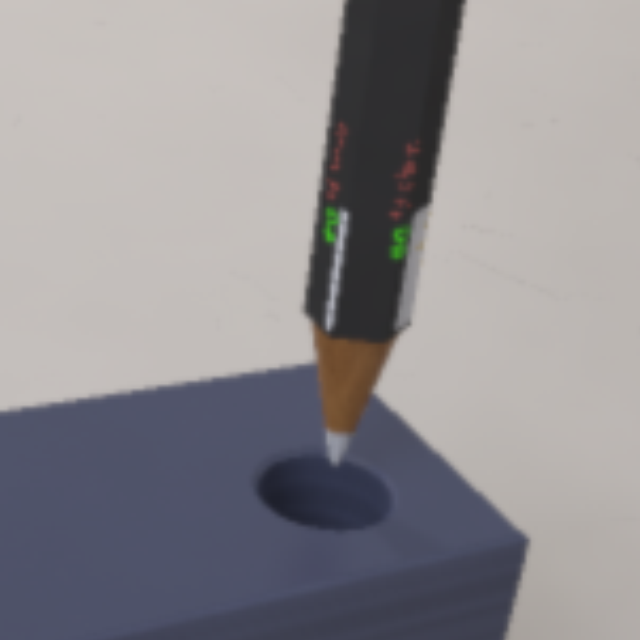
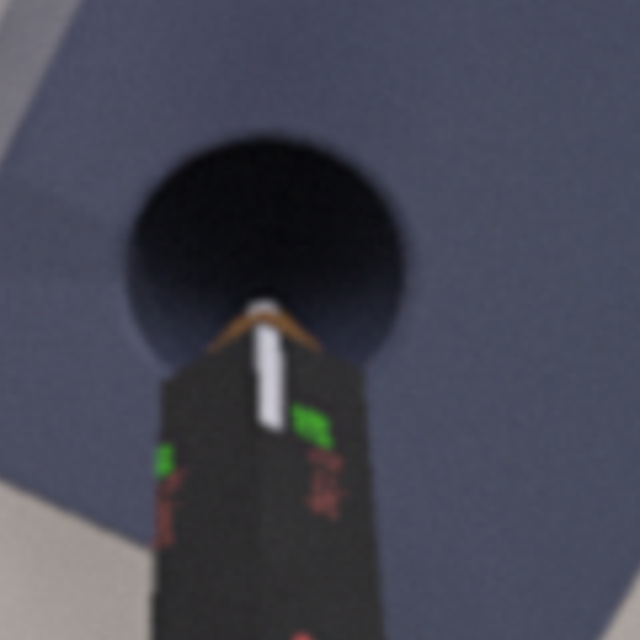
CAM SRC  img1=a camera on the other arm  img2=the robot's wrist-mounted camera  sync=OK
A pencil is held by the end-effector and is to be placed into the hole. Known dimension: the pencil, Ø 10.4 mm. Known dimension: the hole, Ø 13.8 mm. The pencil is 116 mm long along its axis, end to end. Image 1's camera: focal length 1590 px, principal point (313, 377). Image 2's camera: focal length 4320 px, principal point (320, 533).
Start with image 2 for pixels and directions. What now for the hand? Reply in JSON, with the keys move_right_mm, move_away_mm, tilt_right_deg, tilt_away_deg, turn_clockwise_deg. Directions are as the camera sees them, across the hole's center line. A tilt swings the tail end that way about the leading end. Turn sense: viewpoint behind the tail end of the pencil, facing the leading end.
{"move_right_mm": 0.0, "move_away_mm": -0.9, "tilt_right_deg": -1, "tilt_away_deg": 0, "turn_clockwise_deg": 0}
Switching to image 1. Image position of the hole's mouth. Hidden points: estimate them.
(325, 487)
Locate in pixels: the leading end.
(334, 461)
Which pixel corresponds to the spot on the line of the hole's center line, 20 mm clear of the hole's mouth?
(354, 313)
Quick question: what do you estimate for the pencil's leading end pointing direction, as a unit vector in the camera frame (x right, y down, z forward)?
[-0.12, 0.87, 0.48]
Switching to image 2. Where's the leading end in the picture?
(264, 313)
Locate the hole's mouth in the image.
(265, 276)
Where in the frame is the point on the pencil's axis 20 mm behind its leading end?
(266, 461)
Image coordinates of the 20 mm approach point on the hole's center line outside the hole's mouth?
(261, 420)
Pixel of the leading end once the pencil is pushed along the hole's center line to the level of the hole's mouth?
(264, 294)
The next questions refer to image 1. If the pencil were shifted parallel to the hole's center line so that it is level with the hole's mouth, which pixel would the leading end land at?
(331, 484)
